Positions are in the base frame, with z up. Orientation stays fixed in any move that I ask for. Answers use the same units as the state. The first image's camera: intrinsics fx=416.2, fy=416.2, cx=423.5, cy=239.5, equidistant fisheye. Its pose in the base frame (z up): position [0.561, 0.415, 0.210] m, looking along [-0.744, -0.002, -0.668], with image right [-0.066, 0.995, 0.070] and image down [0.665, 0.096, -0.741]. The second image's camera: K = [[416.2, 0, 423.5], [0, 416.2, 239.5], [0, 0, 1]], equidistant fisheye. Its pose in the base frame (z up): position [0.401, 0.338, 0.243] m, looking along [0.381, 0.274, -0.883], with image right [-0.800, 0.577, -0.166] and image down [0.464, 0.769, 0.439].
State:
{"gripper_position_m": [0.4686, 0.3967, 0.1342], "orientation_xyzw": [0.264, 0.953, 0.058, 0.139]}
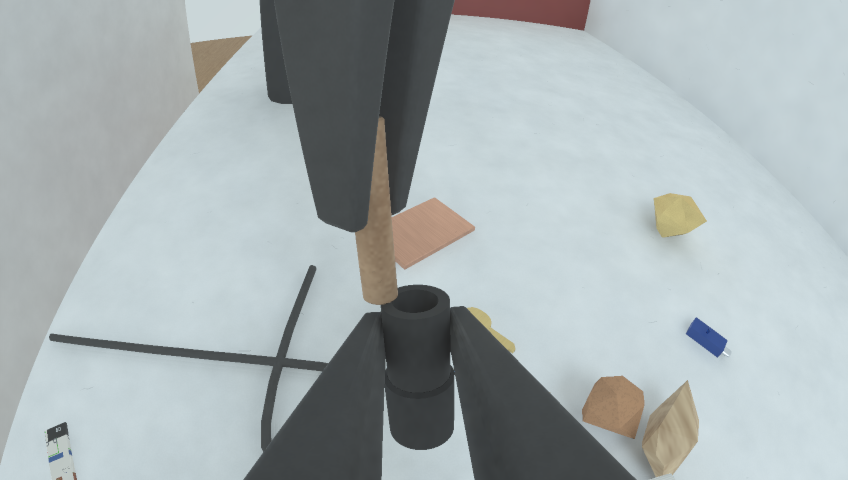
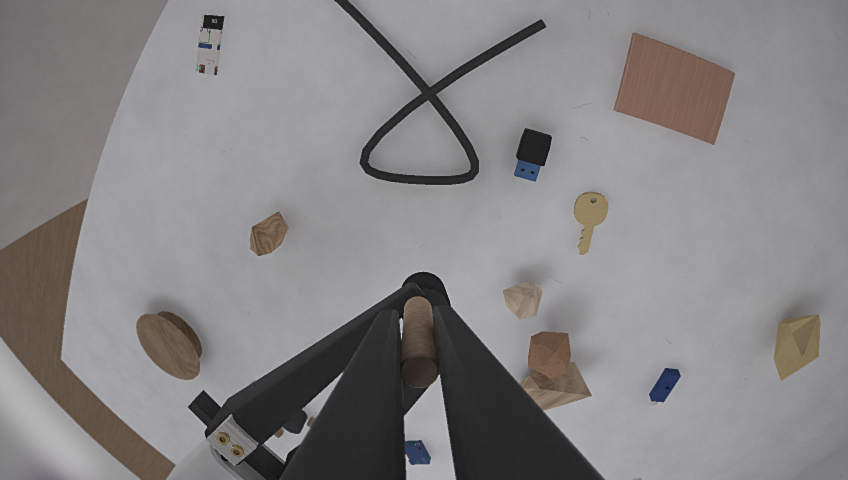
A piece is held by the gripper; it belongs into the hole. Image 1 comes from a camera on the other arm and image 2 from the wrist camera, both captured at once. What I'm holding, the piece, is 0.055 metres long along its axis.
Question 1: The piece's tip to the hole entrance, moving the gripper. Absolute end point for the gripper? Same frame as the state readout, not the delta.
[0.4703, 0.4076, 0.1359]

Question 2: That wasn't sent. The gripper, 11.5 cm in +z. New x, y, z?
[0.4686, 0.3967, 0.2492]

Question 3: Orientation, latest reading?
[0.264, 0.953, 0.058, 0.139]
